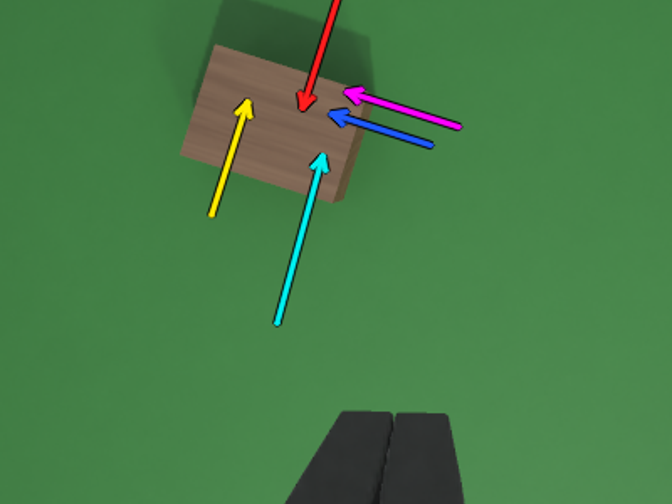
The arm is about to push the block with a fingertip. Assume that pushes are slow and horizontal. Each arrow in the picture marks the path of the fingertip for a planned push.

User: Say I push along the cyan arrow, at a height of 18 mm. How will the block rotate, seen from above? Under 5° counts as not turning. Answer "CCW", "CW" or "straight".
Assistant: CCW
